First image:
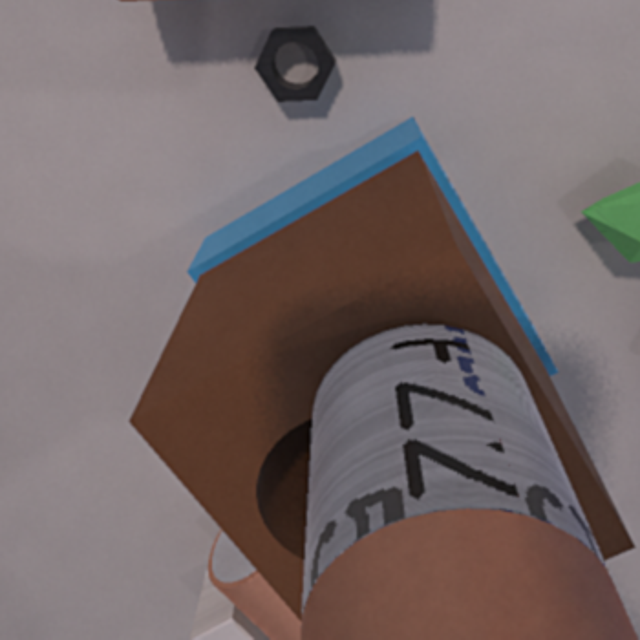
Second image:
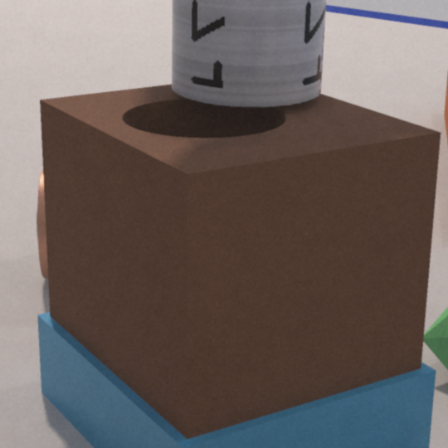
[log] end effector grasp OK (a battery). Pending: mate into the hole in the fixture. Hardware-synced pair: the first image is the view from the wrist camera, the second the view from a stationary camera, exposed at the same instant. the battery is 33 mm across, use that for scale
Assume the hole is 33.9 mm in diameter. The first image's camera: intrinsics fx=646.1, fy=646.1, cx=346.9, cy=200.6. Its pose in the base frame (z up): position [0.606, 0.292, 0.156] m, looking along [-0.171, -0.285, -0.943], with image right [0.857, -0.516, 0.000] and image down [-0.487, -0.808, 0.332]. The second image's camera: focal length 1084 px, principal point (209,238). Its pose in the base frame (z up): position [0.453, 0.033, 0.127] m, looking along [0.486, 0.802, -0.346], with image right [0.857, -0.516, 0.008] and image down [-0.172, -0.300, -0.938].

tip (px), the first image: (421,417)
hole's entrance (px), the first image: (359,495)
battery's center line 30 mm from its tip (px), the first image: (454,602)
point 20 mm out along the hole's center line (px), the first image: (362,608)
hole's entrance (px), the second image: (204,116)
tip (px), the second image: (246,89)
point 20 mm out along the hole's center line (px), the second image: (204,19)
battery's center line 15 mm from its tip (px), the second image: (248,21)
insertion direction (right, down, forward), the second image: [-0.01, 0.94, 0.35]
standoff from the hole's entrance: 2.1 mm
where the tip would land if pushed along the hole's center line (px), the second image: (245,98)
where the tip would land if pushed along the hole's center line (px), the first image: (419,409)

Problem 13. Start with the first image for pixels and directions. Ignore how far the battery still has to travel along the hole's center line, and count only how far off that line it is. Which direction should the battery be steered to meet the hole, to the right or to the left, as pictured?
It should be steered to the left.

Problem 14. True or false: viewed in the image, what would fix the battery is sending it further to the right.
False

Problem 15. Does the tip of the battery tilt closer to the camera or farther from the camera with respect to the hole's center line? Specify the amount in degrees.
closer, 1°

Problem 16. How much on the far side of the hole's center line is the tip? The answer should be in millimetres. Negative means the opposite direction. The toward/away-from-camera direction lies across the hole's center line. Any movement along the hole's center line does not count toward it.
-15.9

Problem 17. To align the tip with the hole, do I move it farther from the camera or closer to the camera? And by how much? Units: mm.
farther, 15.9 mm

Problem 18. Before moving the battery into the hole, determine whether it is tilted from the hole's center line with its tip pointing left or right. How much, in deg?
left, 1°

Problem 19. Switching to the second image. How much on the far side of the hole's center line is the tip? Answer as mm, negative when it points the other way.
17.0

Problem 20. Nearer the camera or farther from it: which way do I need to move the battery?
Nearer the camera.

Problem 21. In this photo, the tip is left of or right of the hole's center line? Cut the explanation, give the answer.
right

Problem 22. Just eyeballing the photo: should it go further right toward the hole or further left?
It should go further left.
